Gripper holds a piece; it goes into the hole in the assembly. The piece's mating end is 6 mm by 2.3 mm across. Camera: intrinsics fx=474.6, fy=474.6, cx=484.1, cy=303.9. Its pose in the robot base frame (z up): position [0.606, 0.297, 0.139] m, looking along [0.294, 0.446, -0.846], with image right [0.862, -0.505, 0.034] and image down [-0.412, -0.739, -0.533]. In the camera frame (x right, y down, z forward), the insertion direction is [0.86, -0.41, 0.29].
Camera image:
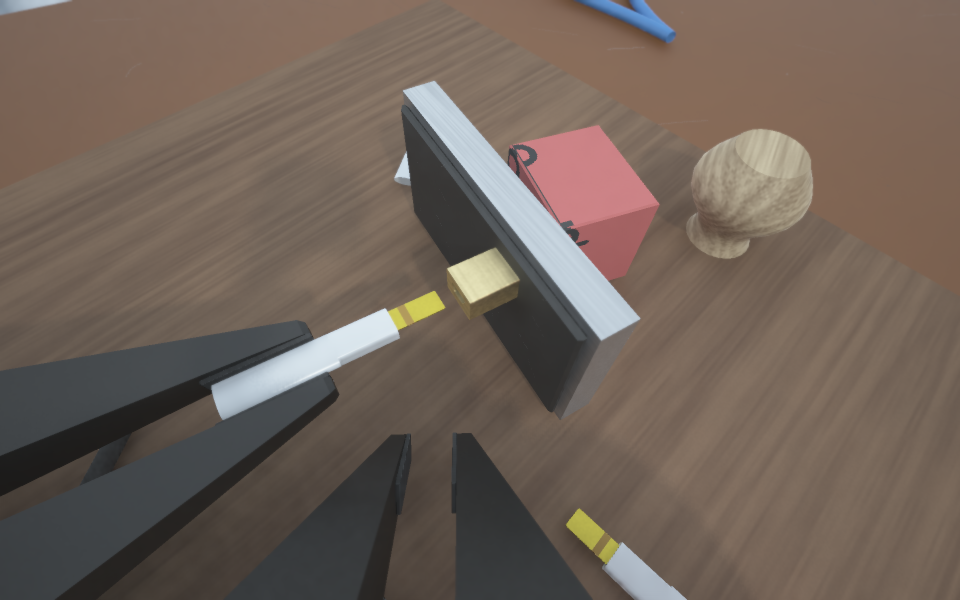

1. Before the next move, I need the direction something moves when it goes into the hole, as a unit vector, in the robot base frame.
[1.00, 0.00, 0.00]

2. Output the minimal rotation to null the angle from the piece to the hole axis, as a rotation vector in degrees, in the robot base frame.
[0, 0, 0]

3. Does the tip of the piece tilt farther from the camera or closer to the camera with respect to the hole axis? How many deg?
0 deg

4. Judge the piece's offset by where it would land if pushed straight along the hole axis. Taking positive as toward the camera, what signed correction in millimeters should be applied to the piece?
+2.2 mm

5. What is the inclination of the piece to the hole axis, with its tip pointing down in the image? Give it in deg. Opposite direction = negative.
0

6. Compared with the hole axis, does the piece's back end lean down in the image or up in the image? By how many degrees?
0 deg

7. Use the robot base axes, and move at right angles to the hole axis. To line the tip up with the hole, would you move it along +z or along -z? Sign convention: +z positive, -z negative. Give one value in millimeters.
1.7

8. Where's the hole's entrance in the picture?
(458, 294)

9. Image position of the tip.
(440, 301)

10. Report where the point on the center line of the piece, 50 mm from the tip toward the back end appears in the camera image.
(240, 393)

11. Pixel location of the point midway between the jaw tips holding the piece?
(322, 358)

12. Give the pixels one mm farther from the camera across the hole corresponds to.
1.0

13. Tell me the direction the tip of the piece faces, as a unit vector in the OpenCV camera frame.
[0.86, -0.41, 0.30]

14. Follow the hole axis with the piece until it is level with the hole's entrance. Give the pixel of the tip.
(455, 294)
